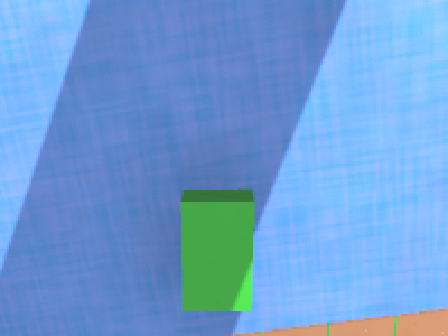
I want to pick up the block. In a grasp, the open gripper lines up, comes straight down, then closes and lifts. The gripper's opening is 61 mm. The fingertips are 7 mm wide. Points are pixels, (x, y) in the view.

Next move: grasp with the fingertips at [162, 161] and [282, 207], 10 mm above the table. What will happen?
It slips out as the fingers close.
